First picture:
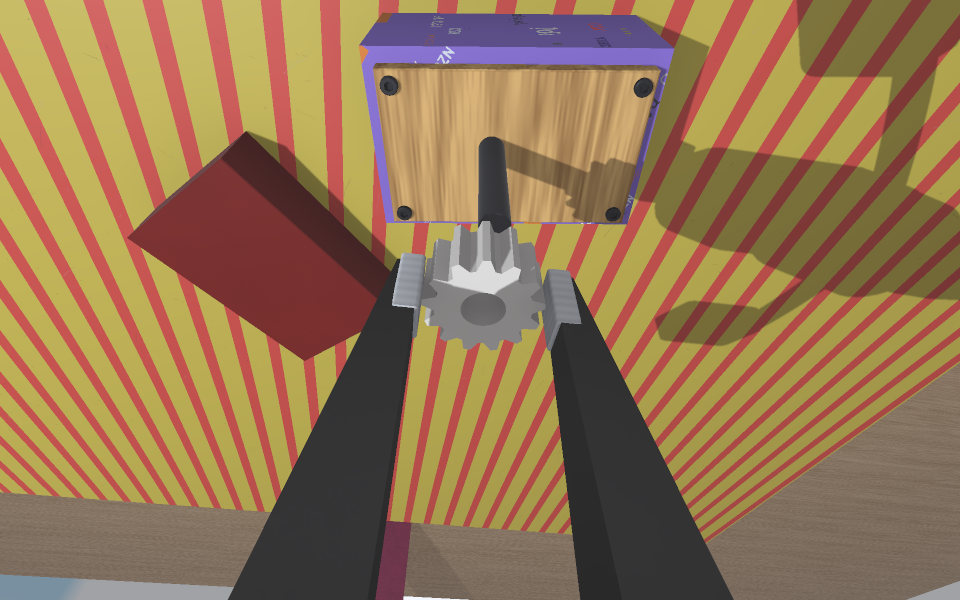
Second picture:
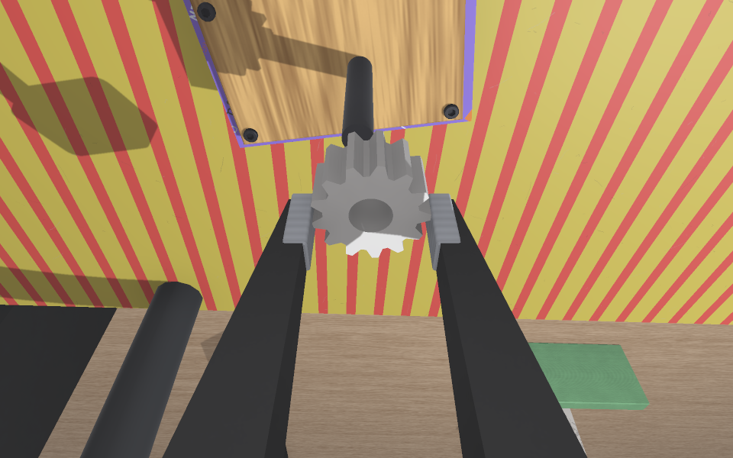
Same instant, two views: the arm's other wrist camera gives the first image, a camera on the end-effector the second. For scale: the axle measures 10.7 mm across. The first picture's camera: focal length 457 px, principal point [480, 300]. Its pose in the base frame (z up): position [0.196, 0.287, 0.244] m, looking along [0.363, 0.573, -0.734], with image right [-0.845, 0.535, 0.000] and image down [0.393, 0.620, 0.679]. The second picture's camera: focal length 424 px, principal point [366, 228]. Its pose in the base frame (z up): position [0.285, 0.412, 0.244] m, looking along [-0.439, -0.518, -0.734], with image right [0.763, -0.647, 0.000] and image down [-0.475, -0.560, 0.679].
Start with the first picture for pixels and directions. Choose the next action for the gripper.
Move the held cog 4 mm right and 1 mm to the far side. Then push it straight on.
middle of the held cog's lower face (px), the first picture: [482, 268]
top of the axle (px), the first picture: [494, 227]
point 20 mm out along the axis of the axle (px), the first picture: [496, 266]
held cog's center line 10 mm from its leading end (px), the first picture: [483, 292]
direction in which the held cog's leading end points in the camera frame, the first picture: [0.00, -0.68, 0.73]
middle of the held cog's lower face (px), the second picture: [370, 178]
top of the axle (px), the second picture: [357, 138]
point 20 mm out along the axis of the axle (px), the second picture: [356, 174]
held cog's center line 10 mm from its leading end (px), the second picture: [370, 199]
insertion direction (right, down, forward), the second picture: [0.00, -0.68, 0.73]
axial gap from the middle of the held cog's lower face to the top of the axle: 22 mm
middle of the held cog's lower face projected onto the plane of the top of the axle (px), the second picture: [369, 139]
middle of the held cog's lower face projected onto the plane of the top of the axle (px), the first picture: [482, 225]

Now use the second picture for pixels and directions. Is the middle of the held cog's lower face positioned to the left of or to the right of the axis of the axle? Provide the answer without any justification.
right

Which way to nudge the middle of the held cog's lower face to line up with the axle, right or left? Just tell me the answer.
left
